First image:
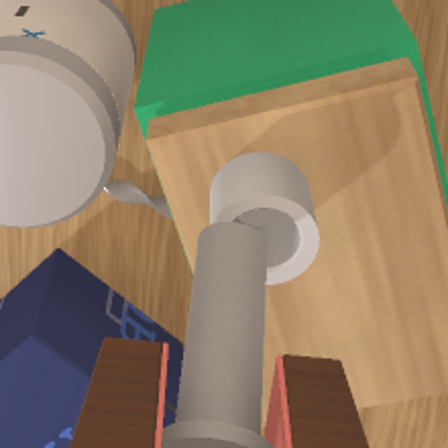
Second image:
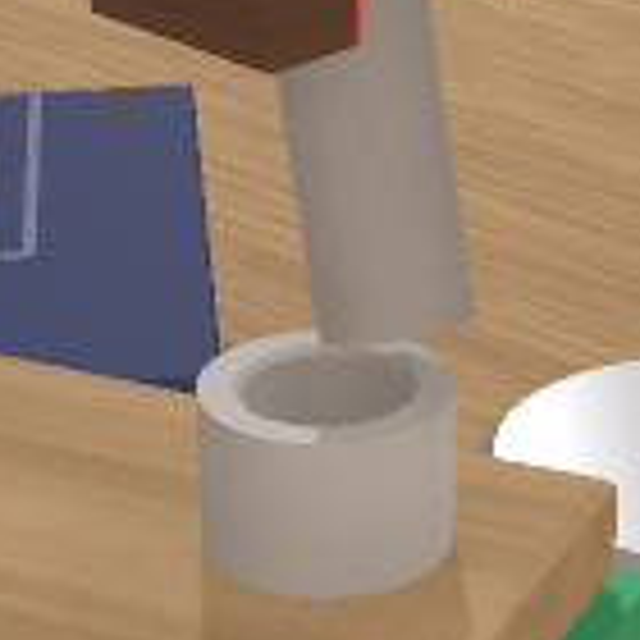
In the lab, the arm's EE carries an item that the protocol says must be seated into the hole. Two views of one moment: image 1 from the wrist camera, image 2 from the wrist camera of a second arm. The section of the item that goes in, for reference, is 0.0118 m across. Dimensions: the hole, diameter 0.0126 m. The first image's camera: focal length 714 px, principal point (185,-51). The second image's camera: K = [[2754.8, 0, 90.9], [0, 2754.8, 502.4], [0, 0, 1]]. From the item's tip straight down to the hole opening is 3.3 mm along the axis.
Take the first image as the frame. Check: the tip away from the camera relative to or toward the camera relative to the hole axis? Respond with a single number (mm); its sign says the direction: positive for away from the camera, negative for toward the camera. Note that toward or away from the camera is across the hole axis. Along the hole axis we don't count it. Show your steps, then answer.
The first image: tip at (232,243), hole at (264,241)
The second image: tip at (397,326), hole at (324,384)
Let g be the gap along the axis, d the offset away from the first image's camera, and s the offset to the right in the first image
s ≈ -5.5 mm
In the first image it looks 0.0 mm out along the axis: 0.64 g + 0.77 d + 0.02 s = 0.0
In the second image it looks 4.2 mm out along the axis: 0.9 g + 0.27 d - 0.35 s = 4.2
Solving: g = 3.3 mm, d = -2.6 mm
Answer: -2.6

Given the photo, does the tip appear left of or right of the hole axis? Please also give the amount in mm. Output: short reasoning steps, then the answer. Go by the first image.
Tip at (232,243), hole at (264,241)
Gap along the axis ≈ 3.3 mm
Pushed straight in, it lands at (232,229)
Its miss has a component of 31.4 px left
Scale that way ≈ 5.75 px/mm
Offset = 31.4 / 5.75 = 5.5 mm
Answer: 5.5 mm left

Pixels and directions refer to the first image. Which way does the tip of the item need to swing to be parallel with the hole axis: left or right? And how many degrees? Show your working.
Tip at (232,243)
30 mm back along its center line: (216,441)
If it were straight, that would be at (238,404)
The difference has a component of 25.6 px left
At about 7.56 px/mm, that's 25.6 / 7.56 = 3.4 mm
Its back end leans asin(3.4 / 30) = 7° that way, so its tip points right
Answer: 7° left

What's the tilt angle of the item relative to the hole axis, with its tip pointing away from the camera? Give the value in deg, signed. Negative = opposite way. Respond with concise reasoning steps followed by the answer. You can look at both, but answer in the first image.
If it were straight, the item would be seen about 40° from end-on
It's seen about 56° from end-on
Its back end leans 56 - 40 = 16° away from the camera, so its tip points toward the camera
Answer: -16
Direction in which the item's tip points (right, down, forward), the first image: [0.13, -0.56, 0.82]
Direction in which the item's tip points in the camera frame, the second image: [0.18, 0.96, 0.22]
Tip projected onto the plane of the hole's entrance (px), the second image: (397,367)

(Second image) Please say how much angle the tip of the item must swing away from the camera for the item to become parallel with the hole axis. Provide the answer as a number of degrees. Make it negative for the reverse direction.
15

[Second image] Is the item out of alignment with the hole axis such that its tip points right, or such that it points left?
Right

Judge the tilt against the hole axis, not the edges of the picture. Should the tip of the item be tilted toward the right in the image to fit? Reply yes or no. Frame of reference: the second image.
no
